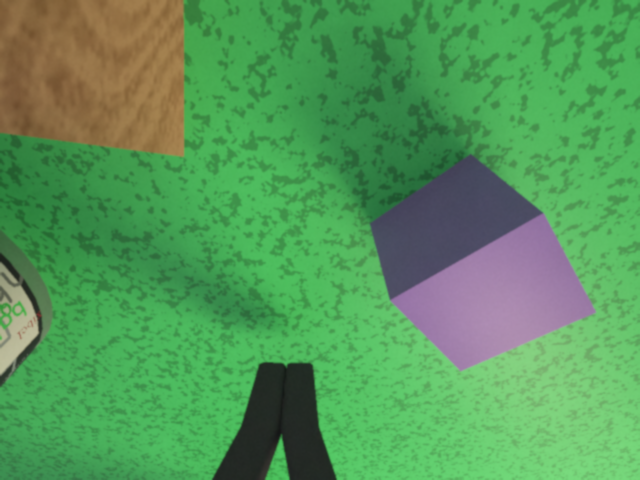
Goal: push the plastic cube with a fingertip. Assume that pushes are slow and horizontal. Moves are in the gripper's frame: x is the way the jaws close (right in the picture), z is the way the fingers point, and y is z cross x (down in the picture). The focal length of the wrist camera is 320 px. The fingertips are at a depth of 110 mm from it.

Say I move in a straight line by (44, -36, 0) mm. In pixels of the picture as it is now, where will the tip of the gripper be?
(437, 293)

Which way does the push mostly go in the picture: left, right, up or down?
right

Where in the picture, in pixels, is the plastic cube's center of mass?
(465, 261)

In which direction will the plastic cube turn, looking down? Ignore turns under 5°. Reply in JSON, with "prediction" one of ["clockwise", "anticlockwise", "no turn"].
{"prediction": "anticlockwise"}

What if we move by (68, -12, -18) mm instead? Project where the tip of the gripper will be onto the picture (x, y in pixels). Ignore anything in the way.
(522, 402)

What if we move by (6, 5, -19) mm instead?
(301, 437)
